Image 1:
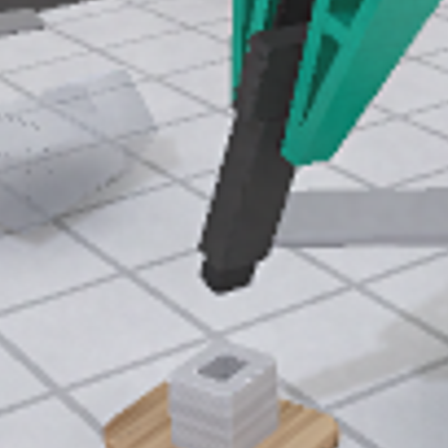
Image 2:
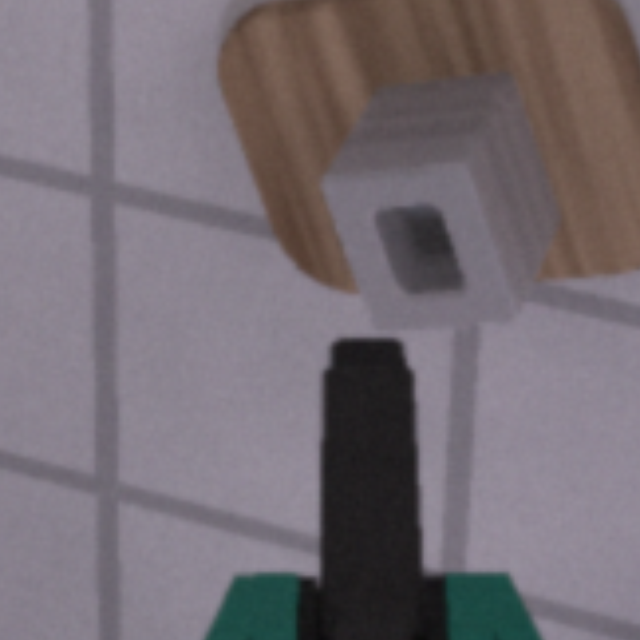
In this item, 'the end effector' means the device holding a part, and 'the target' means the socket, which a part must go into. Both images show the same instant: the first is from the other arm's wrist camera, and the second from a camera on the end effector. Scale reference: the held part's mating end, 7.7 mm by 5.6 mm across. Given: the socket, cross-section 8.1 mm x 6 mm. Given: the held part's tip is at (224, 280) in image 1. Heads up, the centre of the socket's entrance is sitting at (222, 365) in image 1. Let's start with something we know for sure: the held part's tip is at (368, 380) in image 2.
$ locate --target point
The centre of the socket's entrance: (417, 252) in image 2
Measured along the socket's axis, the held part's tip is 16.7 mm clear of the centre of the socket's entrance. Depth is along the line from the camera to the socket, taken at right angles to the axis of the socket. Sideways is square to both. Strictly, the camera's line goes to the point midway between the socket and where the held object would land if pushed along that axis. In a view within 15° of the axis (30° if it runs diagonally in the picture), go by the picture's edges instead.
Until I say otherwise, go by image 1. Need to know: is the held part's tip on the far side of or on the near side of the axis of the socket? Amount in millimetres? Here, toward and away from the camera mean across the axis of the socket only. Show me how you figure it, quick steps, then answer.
Image 1: tip at (224, 280), socket at (222, 365)
Image 2: tip at (368, 380), socket at (417, 252)
Let g be the gap along the axis, d the offset away from image 1's camera, and s the offset to the right in image 1
s ≈ 1.0 mm
In image 1 it looks 13.8 mm out along the axis: 0.86 g + 0.51 d = 13.8
In image 2 it looks 1.1 mm across the axis (right is positive): -0.98 d + 0.21 s = 1.1
Solving: g = 16.6 mm, d = -0.9 mm
Final answer: near side, 0.9 mm
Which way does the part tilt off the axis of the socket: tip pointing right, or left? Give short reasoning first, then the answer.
Tip at (224, 280)
30 mm back along its center line: (269, 132)
If it were straight, that would be at (216, 109)
The difference has a component of 50.9 px right
At about 6.59 px/mm, that's 50.9 / 6.59 = 7.7 mm
Its rear end leans asin(7.7 / 30) = 15° that way, so its tip points left
Final answer: left
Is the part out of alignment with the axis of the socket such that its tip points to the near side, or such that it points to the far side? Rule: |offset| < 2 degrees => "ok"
far side
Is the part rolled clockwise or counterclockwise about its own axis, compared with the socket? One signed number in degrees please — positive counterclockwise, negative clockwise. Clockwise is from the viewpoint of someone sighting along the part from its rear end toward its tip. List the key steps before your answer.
Across its tip, its midline runs from (215, 270) to (234, 291)
Matched to the socket, that would run from (211, 271) to (238, 289)
So it's rolled about 17° clockwise
Final answer: -17
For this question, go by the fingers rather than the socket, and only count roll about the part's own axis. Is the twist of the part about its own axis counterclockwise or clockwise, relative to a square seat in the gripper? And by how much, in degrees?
0 degrees
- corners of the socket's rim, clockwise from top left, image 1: (194, 370), (222, 350), (251, 359), (223, 380)
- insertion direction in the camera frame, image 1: [0.06, 0.89, 0.46]
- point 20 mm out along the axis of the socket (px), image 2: (336, 408)
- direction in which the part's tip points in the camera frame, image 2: [0.03, -0.33, 0.94]
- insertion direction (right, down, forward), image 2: [0.35, -0.40, 0.85]
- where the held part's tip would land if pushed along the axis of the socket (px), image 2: (433, 252)
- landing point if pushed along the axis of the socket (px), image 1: (228, 367)
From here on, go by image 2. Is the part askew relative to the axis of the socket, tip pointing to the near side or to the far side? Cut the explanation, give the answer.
far side
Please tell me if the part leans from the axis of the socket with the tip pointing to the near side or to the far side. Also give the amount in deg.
far side, 12 degrees
